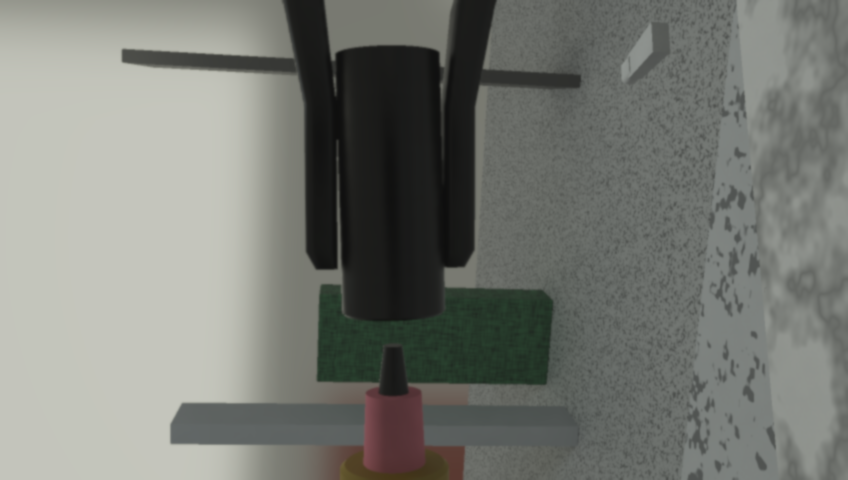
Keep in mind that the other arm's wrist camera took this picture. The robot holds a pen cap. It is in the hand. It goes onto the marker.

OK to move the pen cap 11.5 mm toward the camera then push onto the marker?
No. That move goes the wrong way. Move the pen cap 11.5 mm away from the camera. Then push it straight on.
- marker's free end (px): [393, 345]
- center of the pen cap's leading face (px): [394, 313]
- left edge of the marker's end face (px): [383, 345]
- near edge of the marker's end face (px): [393, 347]
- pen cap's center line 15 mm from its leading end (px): [390, 180]
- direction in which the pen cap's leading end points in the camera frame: [0.02, 1.00, 0.07]
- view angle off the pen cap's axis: 81°
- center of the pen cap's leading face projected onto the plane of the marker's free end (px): [394, 365]
